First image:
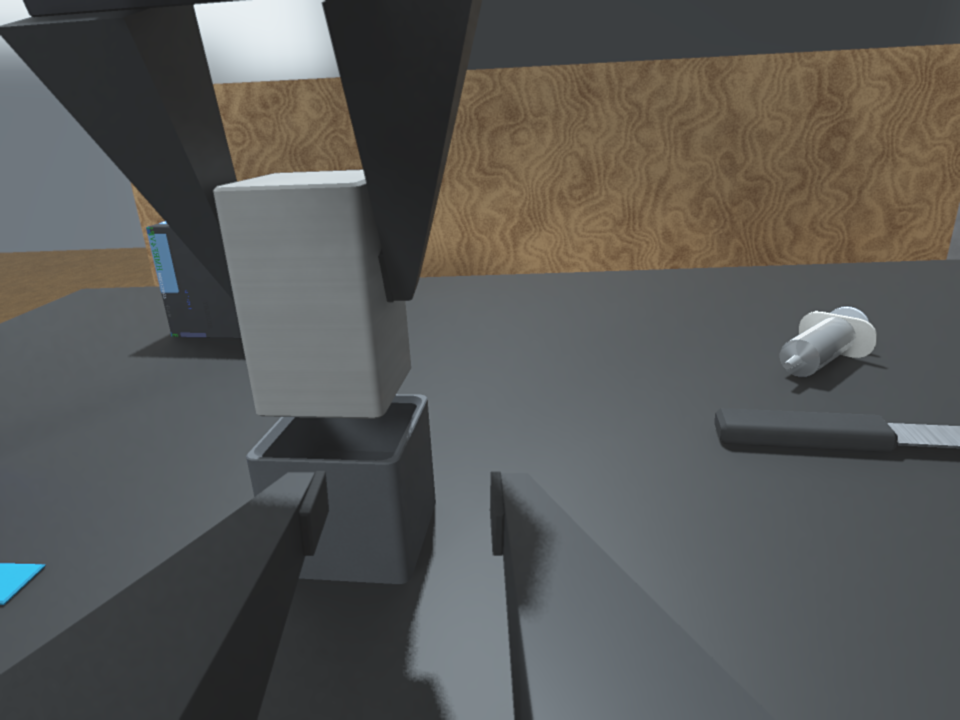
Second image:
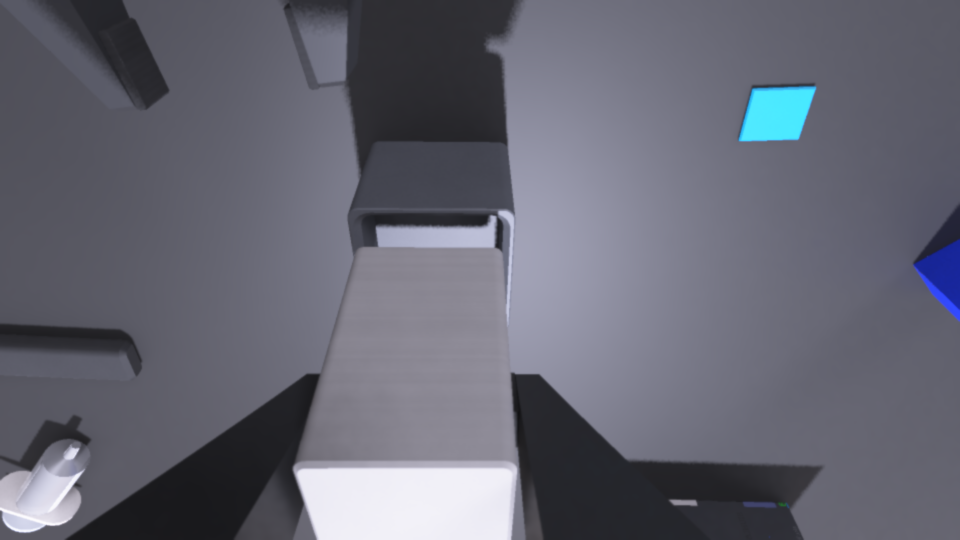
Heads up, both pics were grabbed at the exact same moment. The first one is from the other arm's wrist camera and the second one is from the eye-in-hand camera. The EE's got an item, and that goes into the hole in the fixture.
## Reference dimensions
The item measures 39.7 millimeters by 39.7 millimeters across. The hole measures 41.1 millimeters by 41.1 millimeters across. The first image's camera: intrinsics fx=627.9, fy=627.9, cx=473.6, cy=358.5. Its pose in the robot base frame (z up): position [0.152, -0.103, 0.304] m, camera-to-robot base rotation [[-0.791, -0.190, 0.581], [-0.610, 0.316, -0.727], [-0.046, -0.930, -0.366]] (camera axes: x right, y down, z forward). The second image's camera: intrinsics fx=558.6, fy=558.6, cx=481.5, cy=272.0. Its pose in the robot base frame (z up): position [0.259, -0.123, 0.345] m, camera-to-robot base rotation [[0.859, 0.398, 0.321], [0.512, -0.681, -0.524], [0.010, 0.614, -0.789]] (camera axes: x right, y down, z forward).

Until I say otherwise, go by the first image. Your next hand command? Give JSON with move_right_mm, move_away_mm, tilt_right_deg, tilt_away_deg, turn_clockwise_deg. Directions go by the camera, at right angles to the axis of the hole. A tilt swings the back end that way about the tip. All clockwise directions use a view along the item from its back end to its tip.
{"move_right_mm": 0.0, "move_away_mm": 0.0, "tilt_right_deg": 0, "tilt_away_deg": 0, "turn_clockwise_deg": 0}
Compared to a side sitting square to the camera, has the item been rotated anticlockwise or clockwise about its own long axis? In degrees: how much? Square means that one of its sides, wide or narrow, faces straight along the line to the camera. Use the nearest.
22° clockwise
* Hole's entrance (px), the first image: (343, 423)
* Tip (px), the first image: (339, 390)
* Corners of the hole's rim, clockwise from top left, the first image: (307, 396), (418, 397), (388, 457), (256, 453)
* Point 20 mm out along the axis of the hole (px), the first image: (336, 367)
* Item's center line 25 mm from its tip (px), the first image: (329, 316)
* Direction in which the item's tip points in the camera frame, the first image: [0.05, 0.93, 0.37]
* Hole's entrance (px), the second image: (434, 276)
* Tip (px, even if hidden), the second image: (432, 301)
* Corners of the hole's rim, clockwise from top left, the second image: (358, 218), (504, 219), (499, 325), (374, 325)
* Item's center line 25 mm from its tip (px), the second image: (426, 366)
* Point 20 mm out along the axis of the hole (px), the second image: (430, 320)
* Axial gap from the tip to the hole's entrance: 11.8 mm
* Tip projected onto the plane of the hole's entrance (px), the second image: (434, 276)
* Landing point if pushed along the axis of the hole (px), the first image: (343, 423)
